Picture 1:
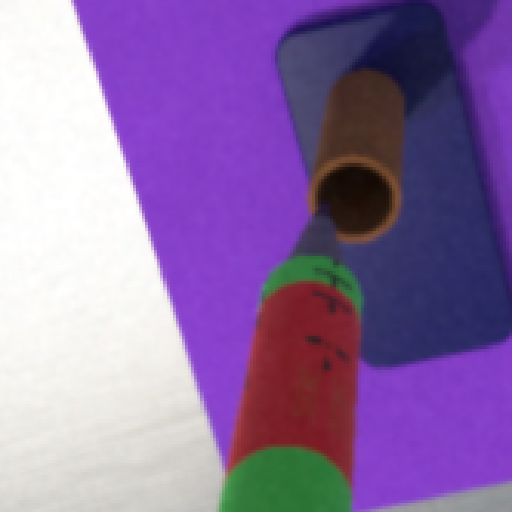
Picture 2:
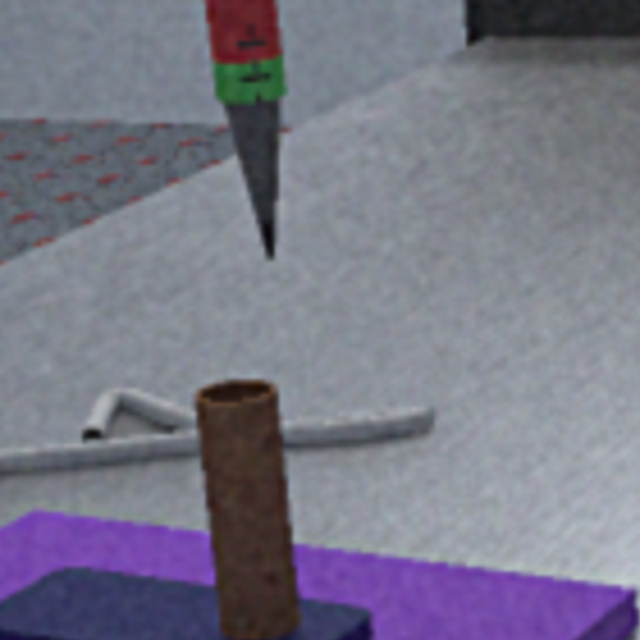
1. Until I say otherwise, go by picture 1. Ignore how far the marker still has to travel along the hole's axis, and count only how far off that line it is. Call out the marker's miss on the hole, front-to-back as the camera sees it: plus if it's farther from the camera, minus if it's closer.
-11.2 mm

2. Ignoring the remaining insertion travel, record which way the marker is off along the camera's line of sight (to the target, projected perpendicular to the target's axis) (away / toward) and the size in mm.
Toward, 11.2 mm

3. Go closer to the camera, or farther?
Farther.

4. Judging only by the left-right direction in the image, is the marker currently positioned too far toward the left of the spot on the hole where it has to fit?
Yes
